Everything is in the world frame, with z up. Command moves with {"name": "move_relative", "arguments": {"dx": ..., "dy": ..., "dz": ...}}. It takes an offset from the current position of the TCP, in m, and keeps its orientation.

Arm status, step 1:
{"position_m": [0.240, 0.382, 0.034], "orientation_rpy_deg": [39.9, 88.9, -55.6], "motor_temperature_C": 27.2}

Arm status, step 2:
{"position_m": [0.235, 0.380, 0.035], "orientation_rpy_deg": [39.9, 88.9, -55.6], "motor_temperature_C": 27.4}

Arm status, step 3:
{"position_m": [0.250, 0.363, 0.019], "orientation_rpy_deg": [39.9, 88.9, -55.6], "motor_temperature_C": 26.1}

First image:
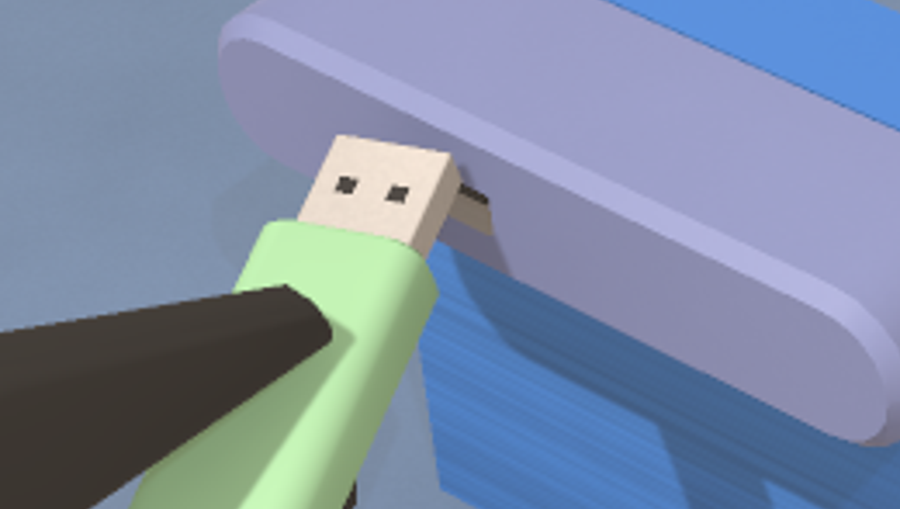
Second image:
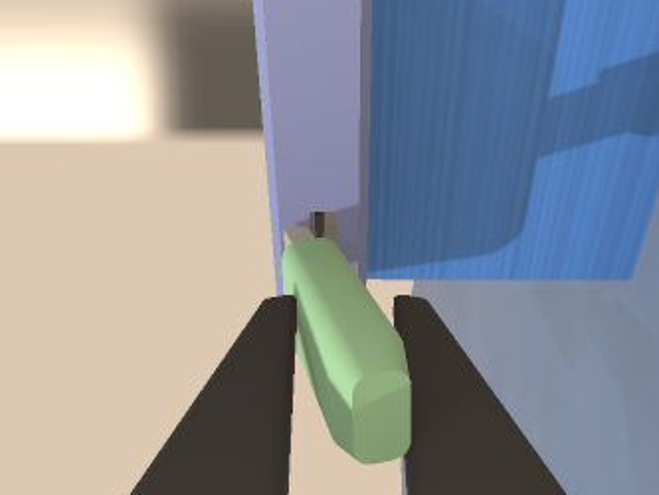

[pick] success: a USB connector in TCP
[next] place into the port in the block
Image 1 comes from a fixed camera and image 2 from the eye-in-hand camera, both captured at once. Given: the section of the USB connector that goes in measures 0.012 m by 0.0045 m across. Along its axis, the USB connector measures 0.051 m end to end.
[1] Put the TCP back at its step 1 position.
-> {"name": "move_relative", "arguments": {"dx": -0.010, "dy": 0.019, "dz": 0.015}}
